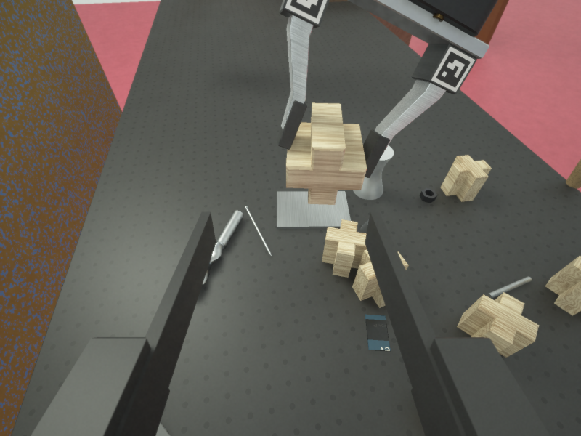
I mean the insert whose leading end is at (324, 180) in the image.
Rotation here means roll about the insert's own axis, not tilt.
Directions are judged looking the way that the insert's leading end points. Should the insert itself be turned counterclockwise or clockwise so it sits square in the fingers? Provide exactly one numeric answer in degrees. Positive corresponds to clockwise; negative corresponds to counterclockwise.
-22

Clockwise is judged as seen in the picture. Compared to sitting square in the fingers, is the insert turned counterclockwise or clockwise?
Counterclockwise

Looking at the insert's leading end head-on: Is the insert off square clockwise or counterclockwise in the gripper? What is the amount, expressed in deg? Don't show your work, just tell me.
Counterclockwise, 22 degrees

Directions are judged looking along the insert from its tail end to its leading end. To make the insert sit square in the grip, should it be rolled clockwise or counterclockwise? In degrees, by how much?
Counterclockwise, 22 degrees
